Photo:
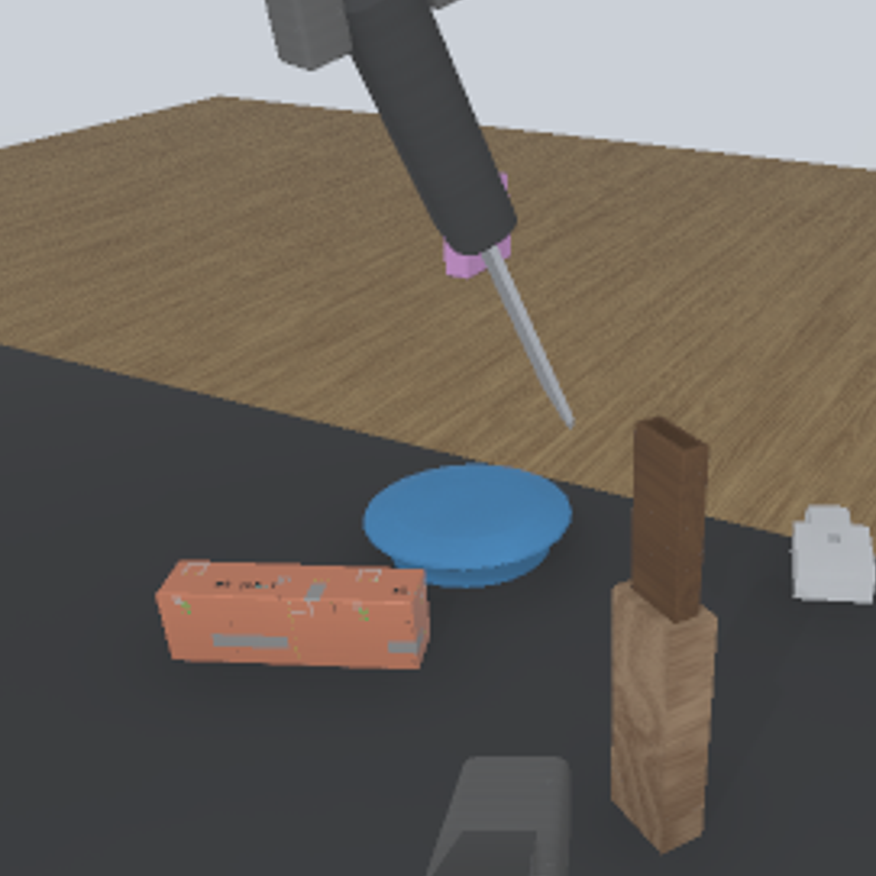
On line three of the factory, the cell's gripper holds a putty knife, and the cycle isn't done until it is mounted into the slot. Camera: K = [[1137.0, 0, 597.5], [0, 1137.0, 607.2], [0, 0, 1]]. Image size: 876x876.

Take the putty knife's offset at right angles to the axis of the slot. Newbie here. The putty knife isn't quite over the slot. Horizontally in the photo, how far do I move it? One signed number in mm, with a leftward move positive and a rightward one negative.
-26.6 mm
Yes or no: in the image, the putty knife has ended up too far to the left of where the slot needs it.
Yes
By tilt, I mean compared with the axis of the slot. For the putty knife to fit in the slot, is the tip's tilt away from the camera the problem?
Yes
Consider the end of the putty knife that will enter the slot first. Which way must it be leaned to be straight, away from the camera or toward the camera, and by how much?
Toward the camera, 26°
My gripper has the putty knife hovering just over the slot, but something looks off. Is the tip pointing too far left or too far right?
Too far right.
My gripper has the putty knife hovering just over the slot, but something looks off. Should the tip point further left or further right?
Further left.
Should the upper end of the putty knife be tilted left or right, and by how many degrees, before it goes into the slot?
Right, 14 degrees
